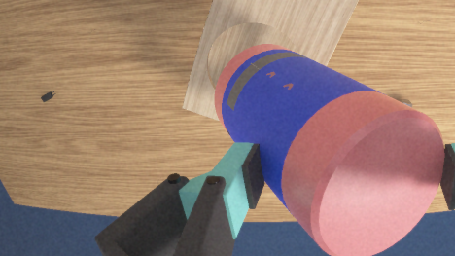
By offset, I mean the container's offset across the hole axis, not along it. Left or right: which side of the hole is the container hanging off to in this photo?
right
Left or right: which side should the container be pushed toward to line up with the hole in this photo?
left
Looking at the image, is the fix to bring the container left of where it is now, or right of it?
The fix is to bring it left.
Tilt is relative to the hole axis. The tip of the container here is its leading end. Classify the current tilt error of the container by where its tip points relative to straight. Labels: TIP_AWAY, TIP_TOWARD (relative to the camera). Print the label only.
TIP_AWAY
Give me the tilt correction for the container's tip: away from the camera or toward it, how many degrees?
Toward the camera, 16°
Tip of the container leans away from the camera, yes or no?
Yes
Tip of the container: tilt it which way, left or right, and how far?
24° to the right
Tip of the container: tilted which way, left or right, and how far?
24° to the left
